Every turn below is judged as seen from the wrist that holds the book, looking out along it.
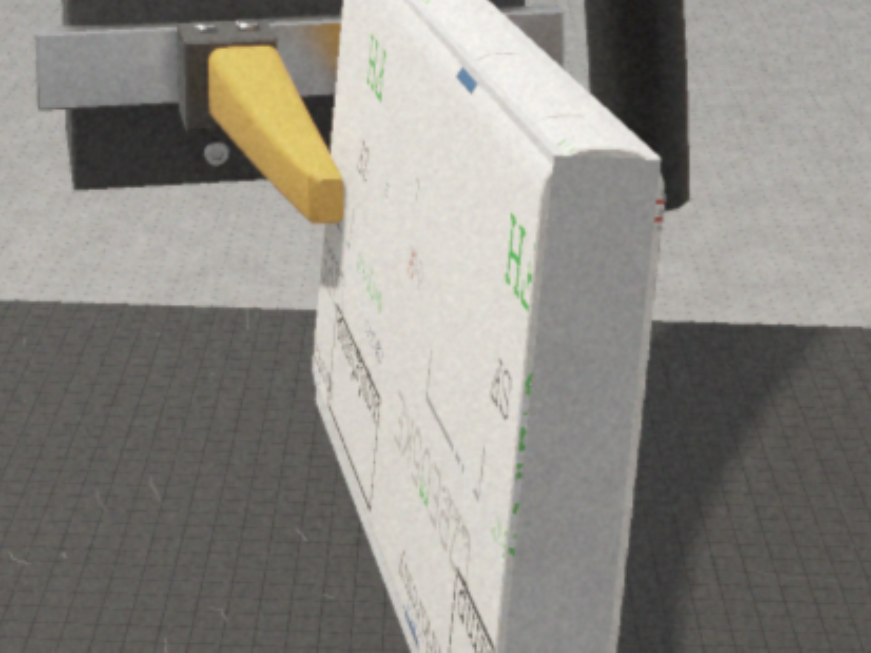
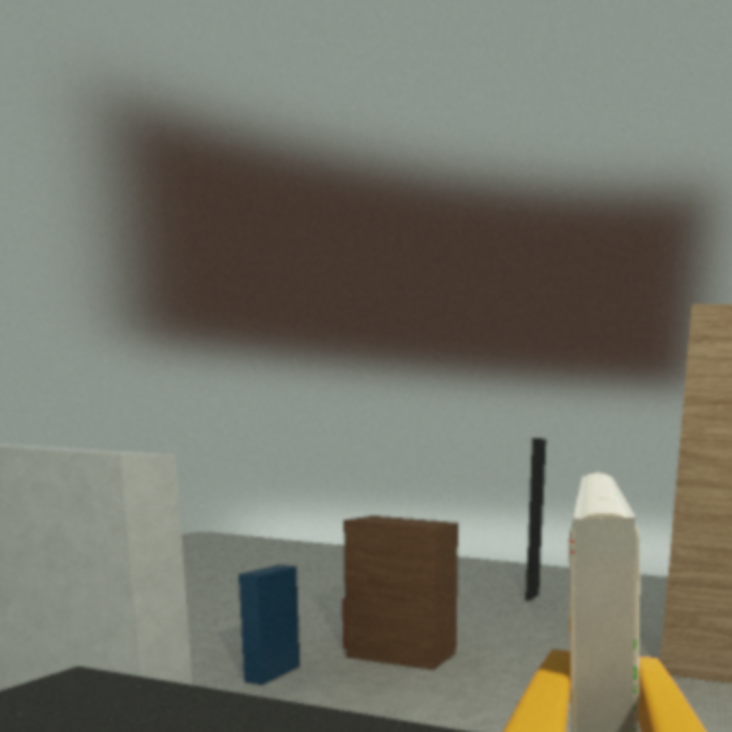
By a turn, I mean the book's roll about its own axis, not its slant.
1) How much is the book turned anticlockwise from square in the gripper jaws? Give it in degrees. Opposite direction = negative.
5.5
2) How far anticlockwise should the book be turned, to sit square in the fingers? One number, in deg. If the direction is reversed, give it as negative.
-5.5
